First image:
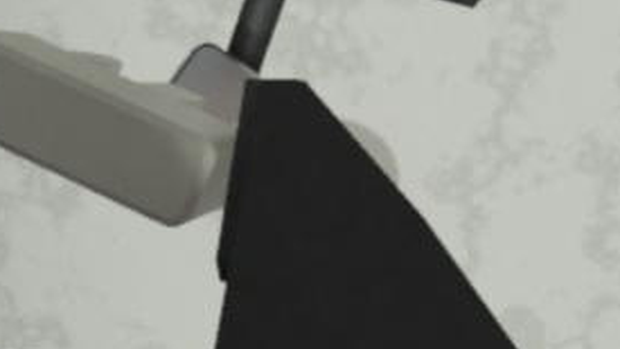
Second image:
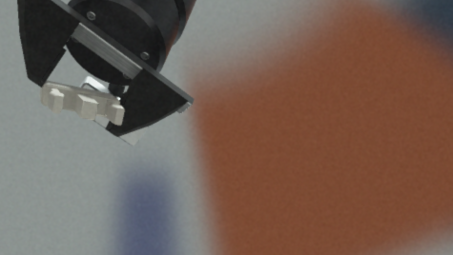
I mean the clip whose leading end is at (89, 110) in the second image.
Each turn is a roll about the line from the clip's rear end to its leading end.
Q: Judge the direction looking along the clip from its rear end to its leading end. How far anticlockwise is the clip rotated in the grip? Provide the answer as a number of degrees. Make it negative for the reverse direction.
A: -22
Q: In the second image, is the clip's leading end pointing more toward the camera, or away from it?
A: toward
